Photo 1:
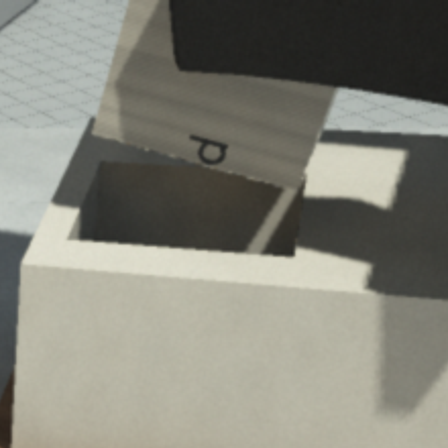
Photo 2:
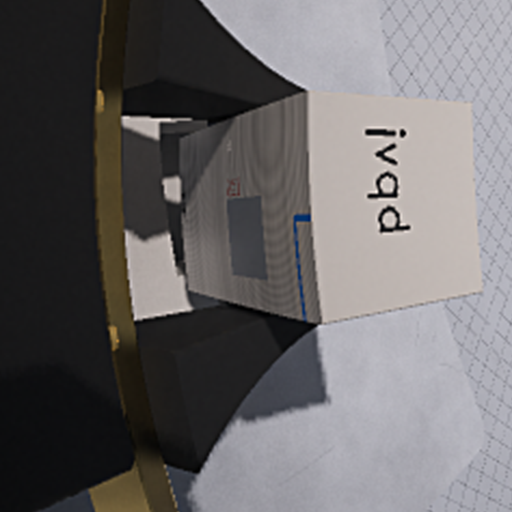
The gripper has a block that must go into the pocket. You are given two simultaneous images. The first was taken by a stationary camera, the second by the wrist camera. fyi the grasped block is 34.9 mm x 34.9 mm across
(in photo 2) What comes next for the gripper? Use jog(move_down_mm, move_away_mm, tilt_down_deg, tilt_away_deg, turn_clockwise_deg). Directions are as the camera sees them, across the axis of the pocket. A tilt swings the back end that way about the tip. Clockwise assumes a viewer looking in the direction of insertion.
jog(-5.5, 1.5, 0, 11, -5)

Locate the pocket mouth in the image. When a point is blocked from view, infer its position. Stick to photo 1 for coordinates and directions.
(190, 205)

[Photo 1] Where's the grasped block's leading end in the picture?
(212, 128)

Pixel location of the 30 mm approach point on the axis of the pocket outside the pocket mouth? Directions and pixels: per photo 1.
(210, 36)

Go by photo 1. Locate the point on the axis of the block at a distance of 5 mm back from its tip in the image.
(221, 101)

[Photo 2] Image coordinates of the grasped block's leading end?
(241, 210)

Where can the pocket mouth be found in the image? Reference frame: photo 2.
(222, 190)

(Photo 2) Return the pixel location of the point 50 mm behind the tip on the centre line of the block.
(326, 206)

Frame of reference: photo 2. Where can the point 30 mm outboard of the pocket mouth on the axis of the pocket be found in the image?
(280, 183)

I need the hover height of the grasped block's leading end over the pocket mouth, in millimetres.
12.3 mm

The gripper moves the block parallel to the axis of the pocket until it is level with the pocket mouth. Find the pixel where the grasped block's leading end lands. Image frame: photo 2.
(219, 212)

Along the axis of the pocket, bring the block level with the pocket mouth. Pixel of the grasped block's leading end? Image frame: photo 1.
(203, 194)
